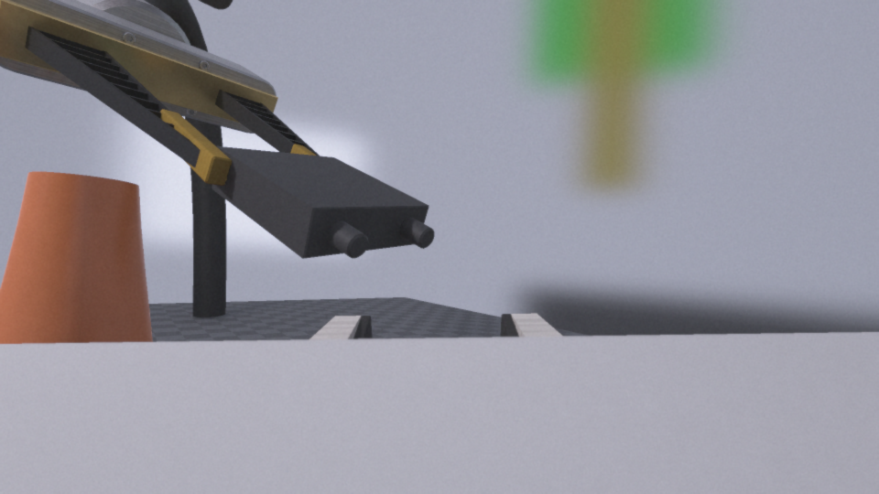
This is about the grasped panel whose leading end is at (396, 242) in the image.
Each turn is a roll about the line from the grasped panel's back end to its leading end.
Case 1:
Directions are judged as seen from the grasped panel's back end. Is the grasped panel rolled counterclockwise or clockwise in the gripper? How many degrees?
7° clockwise
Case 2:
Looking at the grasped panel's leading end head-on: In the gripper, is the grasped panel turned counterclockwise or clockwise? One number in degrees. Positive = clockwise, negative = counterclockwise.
-7
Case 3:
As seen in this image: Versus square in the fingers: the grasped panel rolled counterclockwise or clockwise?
Counterclockwise
